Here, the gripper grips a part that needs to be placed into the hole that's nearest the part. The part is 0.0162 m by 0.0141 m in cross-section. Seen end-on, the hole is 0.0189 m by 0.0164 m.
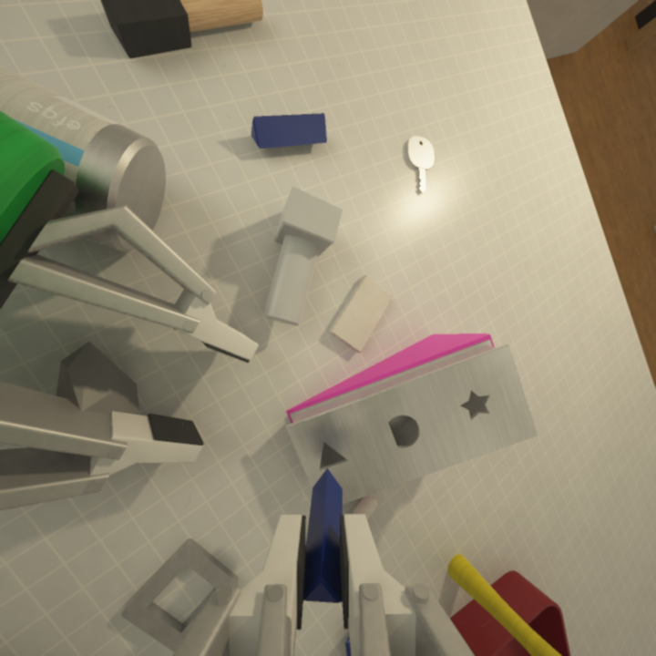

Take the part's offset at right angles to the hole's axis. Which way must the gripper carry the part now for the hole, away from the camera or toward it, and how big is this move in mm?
Toward the camera, 3 mm.
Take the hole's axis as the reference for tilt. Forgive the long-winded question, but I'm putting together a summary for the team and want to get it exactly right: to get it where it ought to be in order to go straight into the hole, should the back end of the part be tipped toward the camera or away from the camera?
Toward
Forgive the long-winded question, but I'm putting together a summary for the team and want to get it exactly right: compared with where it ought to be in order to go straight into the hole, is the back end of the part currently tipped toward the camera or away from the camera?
Away
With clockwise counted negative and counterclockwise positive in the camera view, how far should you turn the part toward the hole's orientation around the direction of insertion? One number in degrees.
+22°
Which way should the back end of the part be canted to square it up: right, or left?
It should be canted right.
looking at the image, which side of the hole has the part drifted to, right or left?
left
